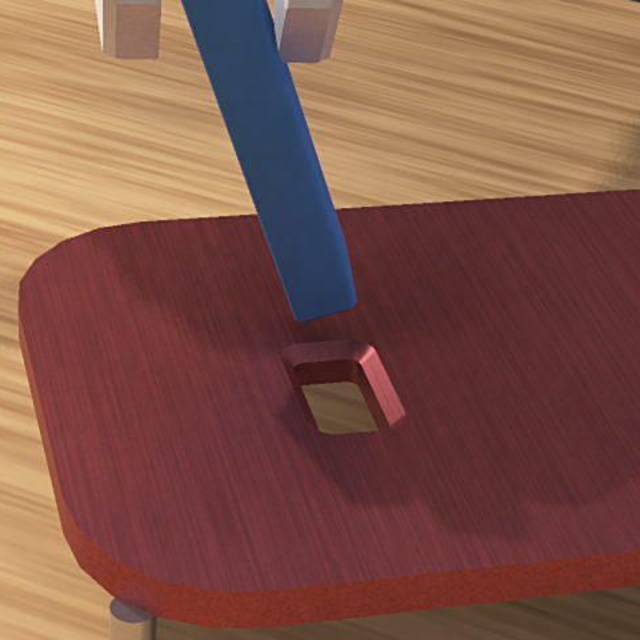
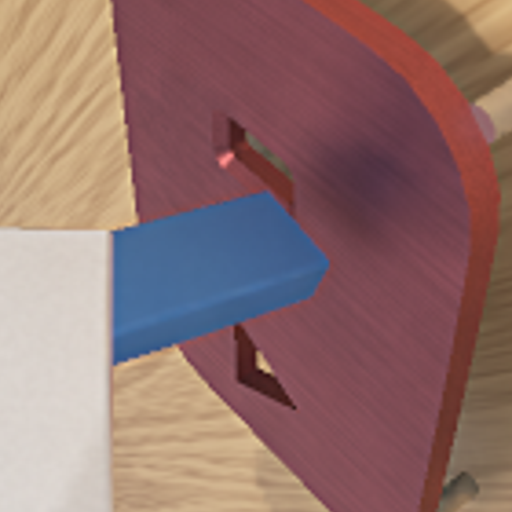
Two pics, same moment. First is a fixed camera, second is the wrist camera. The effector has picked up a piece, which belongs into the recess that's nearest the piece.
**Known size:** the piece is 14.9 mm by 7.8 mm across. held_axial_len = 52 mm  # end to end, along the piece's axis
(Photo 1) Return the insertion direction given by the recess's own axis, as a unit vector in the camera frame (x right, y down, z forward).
[-0.06, 0.78, 0.62]

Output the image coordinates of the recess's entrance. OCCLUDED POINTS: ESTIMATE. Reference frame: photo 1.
(342, 385)

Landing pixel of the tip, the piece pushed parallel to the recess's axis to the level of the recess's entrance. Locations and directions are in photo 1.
(319, 318)

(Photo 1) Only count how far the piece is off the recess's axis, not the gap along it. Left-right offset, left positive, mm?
3 mm

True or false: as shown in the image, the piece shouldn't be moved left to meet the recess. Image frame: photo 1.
True

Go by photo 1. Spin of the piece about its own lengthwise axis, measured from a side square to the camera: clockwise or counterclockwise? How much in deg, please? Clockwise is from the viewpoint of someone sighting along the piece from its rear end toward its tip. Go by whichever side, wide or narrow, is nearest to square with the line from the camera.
5.2° clockwise

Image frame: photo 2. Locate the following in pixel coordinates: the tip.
(292, 242)

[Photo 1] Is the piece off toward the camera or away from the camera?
away from the camera

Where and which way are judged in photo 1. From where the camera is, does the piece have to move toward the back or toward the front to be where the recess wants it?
front

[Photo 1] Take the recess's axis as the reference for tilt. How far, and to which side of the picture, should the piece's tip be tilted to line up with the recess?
19.3° to the left

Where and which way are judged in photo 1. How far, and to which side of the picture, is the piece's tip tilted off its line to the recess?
19.3° to the right

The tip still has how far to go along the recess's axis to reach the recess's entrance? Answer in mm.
5 mm

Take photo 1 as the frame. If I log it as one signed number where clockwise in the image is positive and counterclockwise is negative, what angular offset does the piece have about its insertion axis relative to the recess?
8.9°

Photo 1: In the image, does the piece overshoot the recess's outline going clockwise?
Yes.

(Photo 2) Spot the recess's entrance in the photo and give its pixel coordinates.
(252, 165)

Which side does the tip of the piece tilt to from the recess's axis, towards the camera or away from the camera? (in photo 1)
Away

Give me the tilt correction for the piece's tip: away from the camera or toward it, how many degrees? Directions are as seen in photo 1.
Toward the camera, 6.0°

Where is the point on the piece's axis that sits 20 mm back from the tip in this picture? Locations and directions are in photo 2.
(179, 277)

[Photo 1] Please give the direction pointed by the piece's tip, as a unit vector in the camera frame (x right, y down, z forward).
[0.28, 0.70, 0.65]

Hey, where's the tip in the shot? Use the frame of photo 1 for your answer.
(322, 285)

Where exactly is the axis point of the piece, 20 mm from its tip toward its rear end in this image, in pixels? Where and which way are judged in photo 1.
(276, 150)

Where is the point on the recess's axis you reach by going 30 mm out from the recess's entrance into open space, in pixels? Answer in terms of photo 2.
(79, 264)

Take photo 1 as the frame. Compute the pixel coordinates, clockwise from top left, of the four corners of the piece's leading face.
(295, 262), (339, 249), (351, 309), (304, 322)

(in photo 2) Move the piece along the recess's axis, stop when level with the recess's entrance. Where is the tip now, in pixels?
(318, 226)

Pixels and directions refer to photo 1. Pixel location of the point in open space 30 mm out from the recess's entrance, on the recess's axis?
(364, 157)

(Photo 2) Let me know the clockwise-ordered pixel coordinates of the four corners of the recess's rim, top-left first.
(218, 115), (287, 173), (286, 215), (220, 157)
